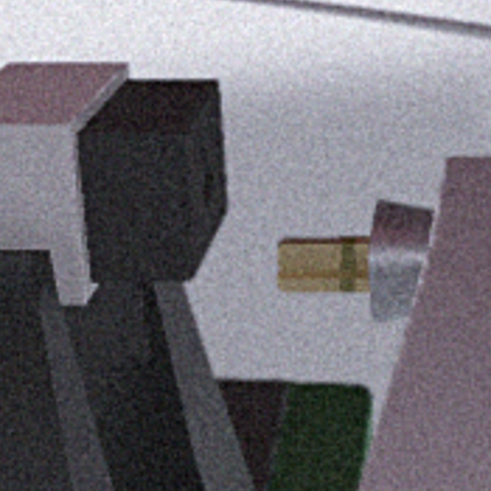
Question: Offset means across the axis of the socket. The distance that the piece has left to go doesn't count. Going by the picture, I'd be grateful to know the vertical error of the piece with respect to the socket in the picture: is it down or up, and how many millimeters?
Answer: Down, 8 mm
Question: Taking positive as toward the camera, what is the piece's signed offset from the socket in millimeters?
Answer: +7 mm
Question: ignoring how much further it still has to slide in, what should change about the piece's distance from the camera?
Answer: make it farther
